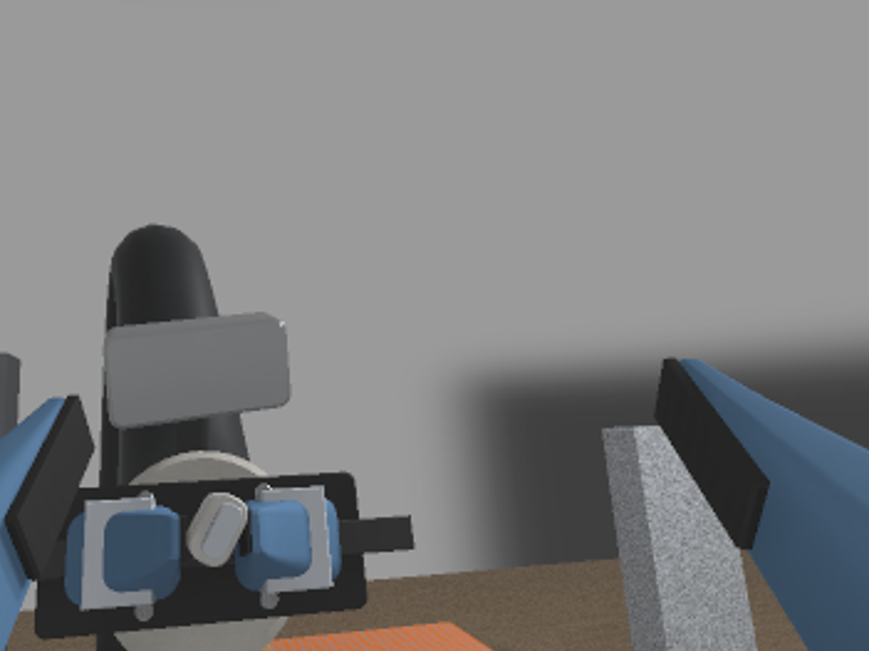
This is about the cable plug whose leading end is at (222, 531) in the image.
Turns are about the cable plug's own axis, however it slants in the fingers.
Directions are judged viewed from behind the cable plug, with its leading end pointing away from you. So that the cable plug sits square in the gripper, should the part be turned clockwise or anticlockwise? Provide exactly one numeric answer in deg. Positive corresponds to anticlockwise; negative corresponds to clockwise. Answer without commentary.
-30
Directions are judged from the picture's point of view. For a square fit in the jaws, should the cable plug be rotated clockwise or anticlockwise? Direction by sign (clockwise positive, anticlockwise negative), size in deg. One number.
-30
